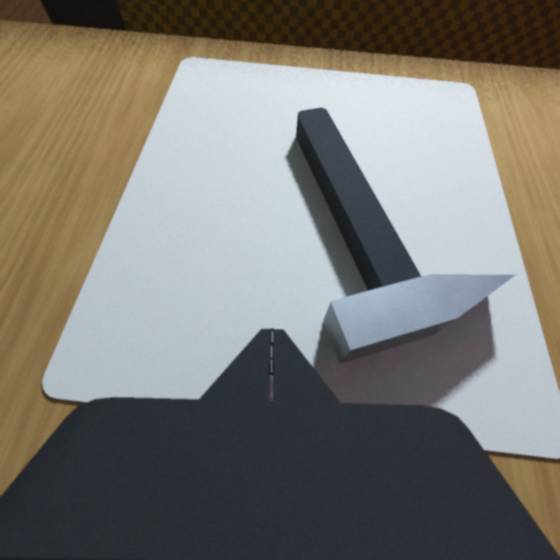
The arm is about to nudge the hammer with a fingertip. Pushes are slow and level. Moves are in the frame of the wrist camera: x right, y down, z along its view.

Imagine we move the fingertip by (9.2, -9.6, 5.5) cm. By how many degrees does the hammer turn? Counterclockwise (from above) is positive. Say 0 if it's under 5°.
-50
